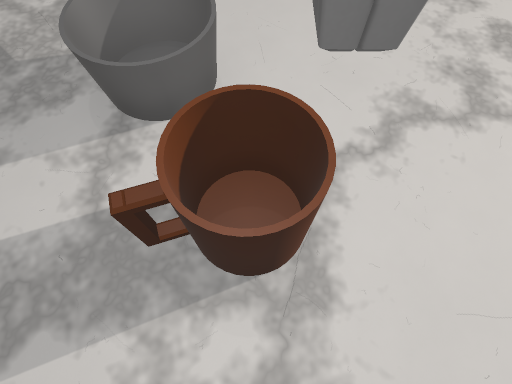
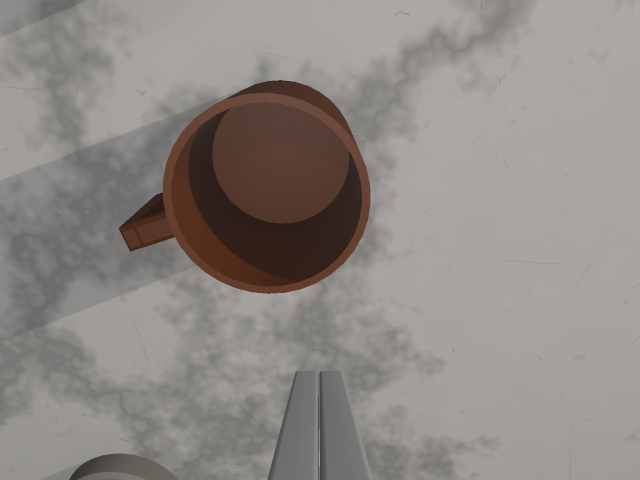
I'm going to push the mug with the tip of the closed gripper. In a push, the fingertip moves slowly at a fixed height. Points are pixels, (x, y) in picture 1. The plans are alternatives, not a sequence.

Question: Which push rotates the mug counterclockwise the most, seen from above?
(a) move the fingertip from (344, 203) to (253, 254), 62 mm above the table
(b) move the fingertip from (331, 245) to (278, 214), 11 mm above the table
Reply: (b)
